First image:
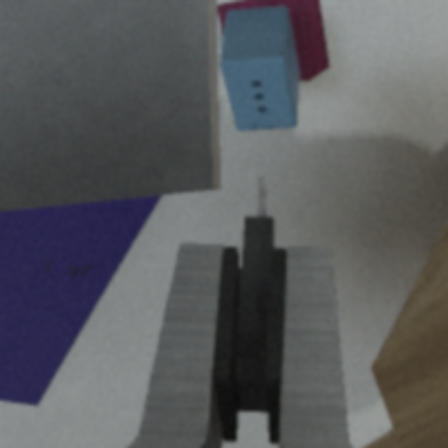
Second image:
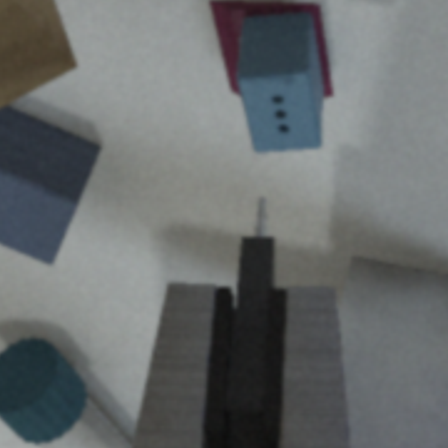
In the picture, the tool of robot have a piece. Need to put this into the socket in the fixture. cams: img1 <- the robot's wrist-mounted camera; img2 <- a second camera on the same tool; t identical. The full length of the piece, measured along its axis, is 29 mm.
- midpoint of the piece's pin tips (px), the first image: (262,191)
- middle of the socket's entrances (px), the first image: (259,97)
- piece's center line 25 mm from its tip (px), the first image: (254,366)
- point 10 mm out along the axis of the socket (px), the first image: (255,151)
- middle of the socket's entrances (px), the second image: (280,114)
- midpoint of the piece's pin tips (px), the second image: (263,215)
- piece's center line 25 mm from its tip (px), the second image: (247,400)
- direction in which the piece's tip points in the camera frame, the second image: [0.02, -0.77, 0.64]
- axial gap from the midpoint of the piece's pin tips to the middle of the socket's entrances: 16.5 mm
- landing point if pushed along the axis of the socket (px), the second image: (270,112)
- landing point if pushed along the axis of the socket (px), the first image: (268,99)
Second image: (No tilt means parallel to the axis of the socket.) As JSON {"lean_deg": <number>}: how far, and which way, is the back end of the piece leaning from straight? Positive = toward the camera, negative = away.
{"lean_deg": 2}
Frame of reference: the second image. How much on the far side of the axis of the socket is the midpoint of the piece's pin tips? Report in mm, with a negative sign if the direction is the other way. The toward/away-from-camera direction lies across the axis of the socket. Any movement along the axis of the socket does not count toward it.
-0.2
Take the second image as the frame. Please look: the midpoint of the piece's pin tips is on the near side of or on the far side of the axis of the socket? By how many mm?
near side, 0.2 mm
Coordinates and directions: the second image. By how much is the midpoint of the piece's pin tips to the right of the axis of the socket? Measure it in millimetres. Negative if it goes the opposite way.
-1.3
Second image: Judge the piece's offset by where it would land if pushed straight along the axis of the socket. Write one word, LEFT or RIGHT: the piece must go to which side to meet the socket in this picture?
RIGHT
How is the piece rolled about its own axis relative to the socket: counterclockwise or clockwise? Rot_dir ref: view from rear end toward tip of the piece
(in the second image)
clockwise
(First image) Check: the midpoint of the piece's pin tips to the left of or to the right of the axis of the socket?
right
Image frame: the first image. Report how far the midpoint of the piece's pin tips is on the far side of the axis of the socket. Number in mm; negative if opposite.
+0.2
